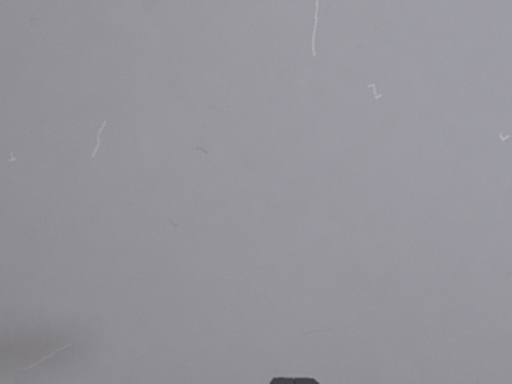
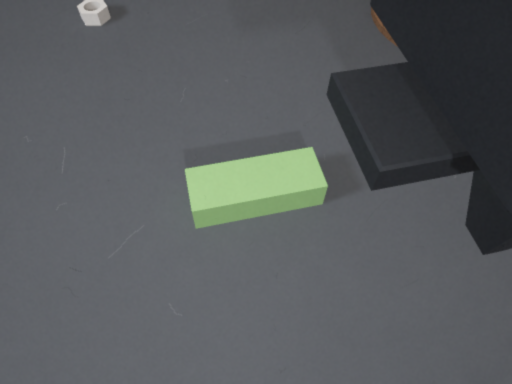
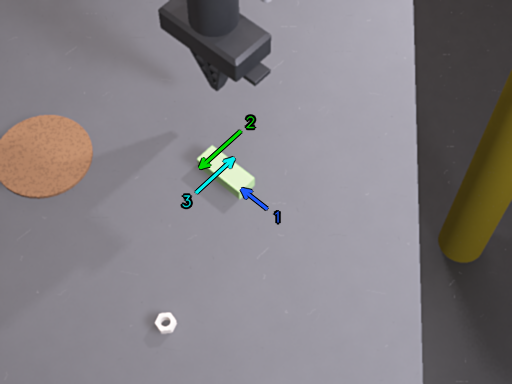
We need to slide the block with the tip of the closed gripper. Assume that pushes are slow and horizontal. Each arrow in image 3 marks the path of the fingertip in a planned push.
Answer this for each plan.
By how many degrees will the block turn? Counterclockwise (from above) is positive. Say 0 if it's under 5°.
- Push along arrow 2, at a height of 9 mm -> 47
